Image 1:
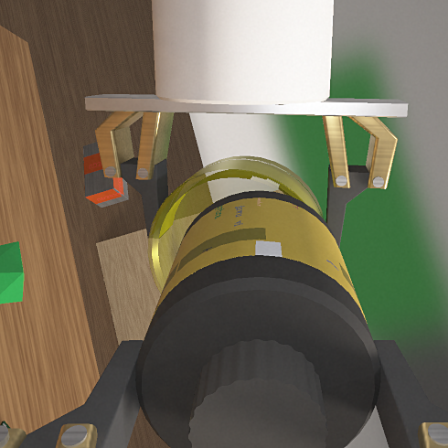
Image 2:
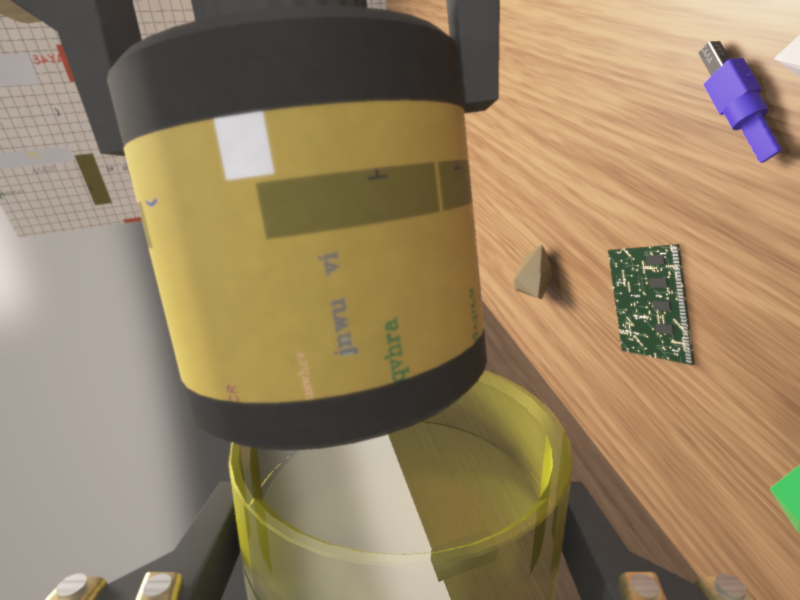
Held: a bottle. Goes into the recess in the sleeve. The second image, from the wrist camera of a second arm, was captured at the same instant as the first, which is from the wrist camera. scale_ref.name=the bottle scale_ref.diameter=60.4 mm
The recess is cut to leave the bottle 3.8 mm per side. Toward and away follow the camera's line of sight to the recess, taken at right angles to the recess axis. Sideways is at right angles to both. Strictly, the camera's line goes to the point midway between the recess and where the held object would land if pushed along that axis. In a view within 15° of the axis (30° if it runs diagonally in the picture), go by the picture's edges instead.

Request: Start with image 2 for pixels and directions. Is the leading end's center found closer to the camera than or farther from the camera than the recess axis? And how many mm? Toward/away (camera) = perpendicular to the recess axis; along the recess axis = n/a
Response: 4.3 mm closer

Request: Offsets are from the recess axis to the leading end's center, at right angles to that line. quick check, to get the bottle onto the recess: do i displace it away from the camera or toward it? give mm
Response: away from the camera, 4.3 mm

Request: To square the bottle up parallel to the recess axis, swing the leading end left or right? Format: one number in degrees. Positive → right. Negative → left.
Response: -7

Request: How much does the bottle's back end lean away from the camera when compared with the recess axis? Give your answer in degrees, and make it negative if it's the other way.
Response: 6
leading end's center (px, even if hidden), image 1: (259, 264)
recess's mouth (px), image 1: (235, 258)
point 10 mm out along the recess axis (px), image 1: (230, 268)
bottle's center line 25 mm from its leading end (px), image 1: (258, 303)
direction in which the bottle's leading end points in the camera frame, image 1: [-0.01, -0.29, 0.96]
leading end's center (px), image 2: (344, 376)
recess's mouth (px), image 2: (401, 426)
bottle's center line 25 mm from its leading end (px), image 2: (324, 261)
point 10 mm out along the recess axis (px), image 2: (401, 388)
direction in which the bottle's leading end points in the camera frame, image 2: [0.13, 0.97, 0.23]
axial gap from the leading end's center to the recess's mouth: 15.6 mm
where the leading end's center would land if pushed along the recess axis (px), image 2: (346, 439)
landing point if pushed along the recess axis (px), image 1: (264, 248)
